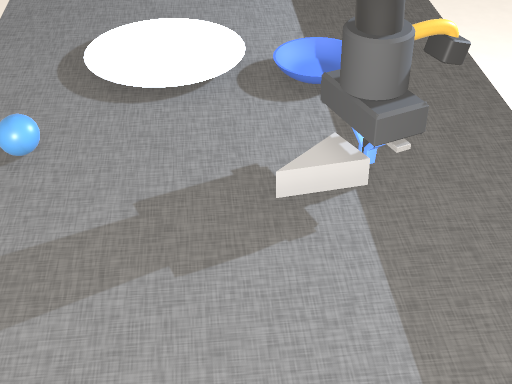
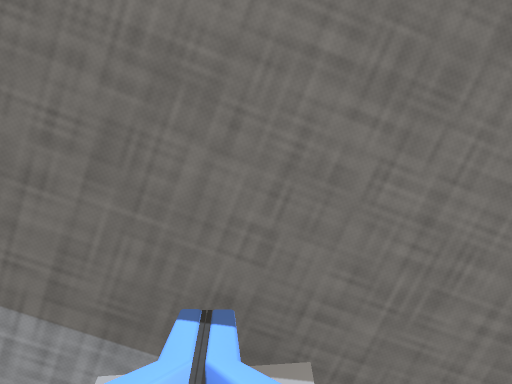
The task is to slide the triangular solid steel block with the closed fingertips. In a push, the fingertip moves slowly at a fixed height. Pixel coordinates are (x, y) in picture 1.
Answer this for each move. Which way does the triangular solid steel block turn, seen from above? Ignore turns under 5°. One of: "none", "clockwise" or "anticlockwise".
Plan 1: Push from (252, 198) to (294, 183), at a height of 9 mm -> none
